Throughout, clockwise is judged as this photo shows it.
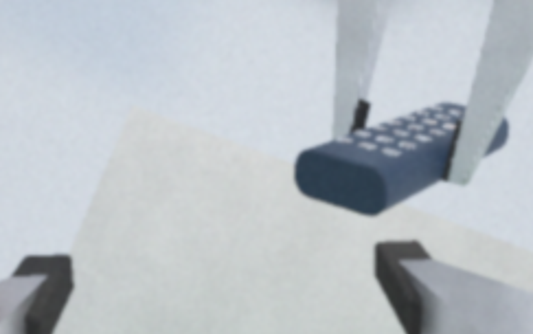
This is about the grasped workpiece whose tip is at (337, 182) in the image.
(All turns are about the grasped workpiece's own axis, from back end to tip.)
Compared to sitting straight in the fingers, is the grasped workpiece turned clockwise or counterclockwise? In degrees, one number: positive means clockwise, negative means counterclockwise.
0
